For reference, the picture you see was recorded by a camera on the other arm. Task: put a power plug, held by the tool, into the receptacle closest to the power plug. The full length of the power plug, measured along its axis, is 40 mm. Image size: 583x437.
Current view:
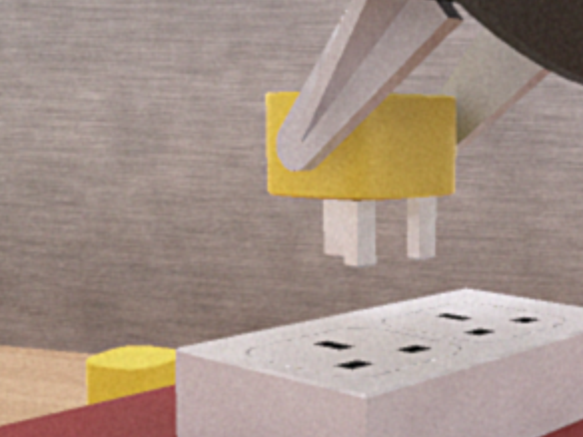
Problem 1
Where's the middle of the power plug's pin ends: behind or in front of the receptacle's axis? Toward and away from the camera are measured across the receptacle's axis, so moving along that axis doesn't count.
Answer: Behind
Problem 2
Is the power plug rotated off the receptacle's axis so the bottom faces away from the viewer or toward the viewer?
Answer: Toward
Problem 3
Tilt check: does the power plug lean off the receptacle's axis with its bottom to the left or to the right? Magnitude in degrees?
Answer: 1° right
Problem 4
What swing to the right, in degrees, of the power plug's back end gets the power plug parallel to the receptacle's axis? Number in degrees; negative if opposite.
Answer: 1
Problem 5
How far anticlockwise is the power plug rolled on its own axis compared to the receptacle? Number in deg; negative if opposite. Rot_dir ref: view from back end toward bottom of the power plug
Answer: -1
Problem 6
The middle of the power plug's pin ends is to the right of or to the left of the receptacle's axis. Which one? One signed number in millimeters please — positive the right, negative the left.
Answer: 1.4
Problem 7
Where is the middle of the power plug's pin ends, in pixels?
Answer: (363, 258)
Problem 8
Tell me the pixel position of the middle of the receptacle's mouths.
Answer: (356, 350)
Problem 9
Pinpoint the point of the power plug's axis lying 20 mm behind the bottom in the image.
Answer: (362, 176)
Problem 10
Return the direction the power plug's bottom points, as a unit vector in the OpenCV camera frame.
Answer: [-0.01, 0.98, 0.18]
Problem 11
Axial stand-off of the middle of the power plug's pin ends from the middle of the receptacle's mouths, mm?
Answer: 21.9 mm
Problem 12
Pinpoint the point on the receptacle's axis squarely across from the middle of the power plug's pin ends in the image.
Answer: (357, 262)
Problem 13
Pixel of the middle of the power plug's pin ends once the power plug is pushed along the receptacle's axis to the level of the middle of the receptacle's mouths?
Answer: (361, 344)
